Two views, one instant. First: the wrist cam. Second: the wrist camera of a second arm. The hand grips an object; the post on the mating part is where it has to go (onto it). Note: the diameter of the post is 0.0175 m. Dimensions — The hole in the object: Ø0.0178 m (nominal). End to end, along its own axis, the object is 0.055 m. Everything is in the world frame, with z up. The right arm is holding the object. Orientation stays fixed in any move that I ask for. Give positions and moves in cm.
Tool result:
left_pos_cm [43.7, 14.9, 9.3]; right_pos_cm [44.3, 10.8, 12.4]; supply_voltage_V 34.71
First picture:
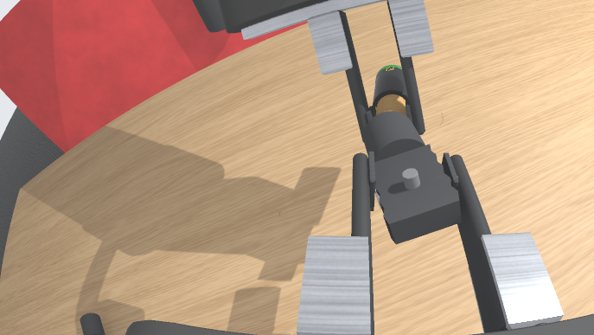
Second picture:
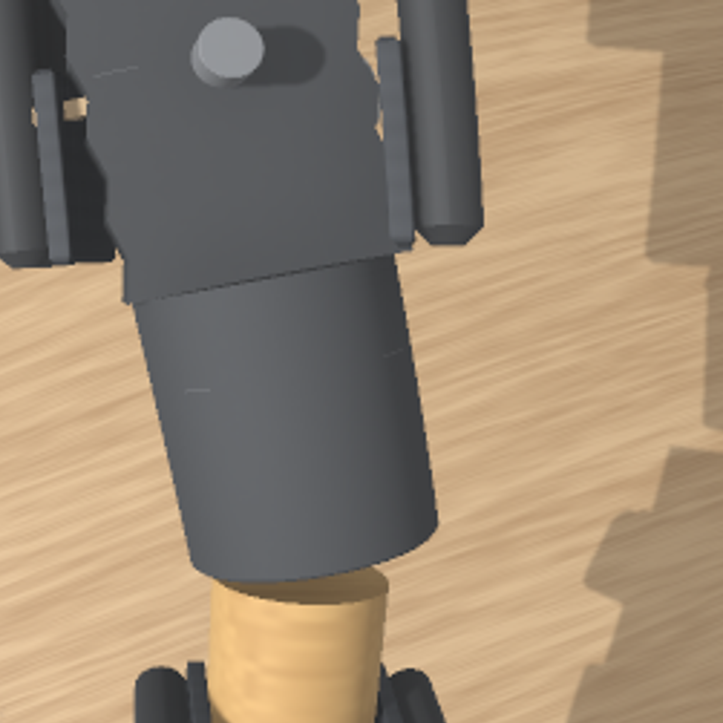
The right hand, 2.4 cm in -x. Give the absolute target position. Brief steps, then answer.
Now at [44.3, 10.8, 12.4]
Move by [-2.4, 0.0, 0.0]
x: 44.3 - 2.4 = 41.9
y: 10.8 + 0.0 = 10.8
z: 12.4 + 0.0 = 12.4
So: [41.9, 10.8, 12.4]

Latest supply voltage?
34.71 V
